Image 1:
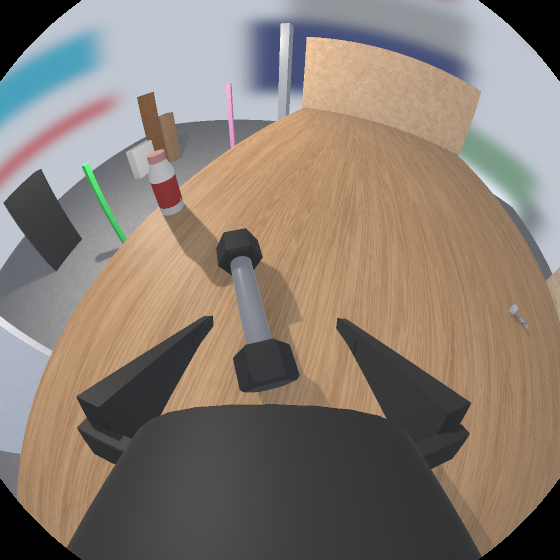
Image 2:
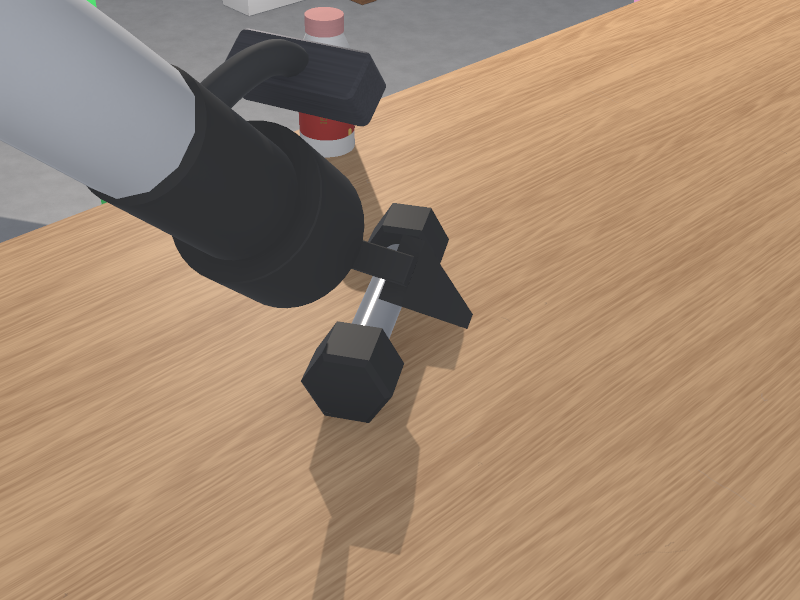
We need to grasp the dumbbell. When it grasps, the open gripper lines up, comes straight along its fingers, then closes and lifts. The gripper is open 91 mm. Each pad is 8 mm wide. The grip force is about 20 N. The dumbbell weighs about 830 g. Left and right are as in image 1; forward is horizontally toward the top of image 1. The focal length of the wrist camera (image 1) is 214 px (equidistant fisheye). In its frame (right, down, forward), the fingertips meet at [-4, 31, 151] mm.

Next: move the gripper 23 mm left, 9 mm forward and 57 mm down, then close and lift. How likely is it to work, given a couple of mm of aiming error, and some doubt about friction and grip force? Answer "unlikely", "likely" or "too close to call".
unlikely
